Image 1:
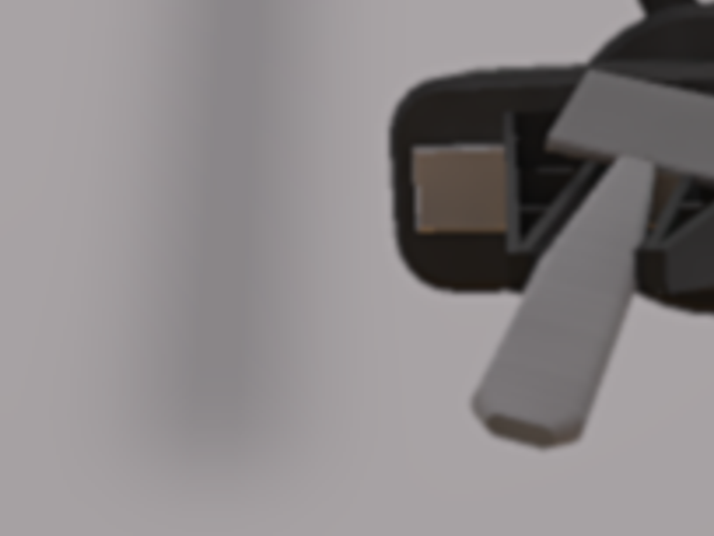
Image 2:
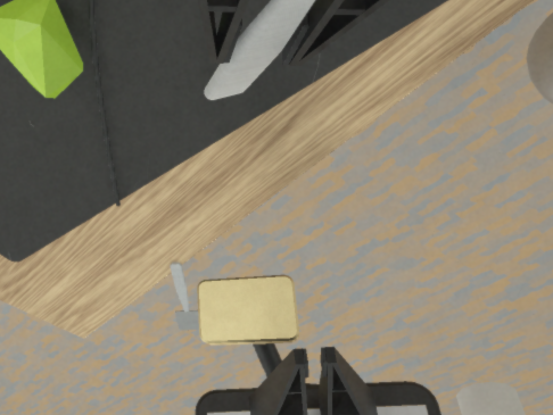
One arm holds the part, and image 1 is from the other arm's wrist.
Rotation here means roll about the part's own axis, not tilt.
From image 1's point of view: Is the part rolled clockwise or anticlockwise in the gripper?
clockwise
